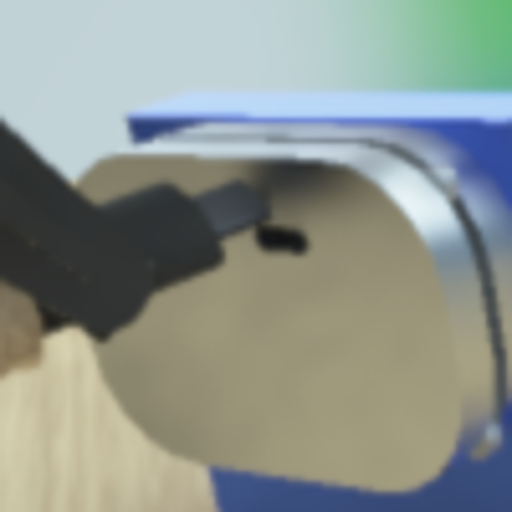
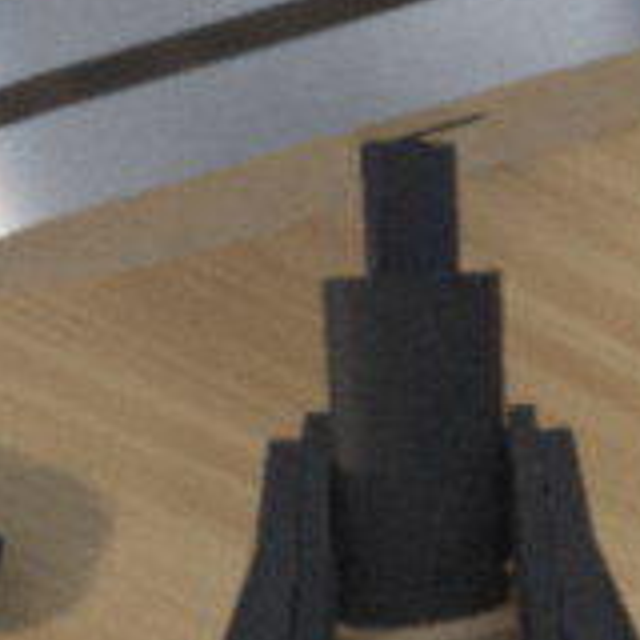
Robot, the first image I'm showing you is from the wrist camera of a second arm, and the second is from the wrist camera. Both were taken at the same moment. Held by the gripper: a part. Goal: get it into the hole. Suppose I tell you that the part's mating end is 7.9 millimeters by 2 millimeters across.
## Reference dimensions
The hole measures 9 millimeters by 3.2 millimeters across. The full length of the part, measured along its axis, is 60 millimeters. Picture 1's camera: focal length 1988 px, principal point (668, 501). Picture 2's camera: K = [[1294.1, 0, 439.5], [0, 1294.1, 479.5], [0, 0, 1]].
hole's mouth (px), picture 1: (281, 240)
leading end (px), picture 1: (255, 199)
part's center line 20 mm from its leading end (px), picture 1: (115, 252)
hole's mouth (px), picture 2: (429, 131)
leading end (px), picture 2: (408, 142)
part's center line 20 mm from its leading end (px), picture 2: (419, 413)
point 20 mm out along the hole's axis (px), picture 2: (499, 381)
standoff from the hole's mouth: 1.1 mm
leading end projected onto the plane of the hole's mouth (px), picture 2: (404, 127)
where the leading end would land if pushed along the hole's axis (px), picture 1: (261, 197)
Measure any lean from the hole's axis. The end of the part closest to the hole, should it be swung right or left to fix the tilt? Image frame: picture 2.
It should be swung left.
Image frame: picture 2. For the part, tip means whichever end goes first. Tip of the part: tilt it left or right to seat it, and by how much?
Left by 14.0°
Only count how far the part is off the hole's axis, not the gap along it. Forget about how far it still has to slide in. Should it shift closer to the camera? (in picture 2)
No
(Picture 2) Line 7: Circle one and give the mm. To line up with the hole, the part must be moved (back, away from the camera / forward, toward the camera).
Back, away from the camera, 5.6 mm
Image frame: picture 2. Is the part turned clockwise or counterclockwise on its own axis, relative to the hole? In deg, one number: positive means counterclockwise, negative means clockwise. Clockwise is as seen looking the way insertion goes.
-30.6
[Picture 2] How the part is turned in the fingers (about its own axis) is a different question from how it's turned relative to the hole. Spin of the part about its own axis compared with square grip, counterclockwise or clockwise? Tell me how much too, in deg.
30.6° clockwise
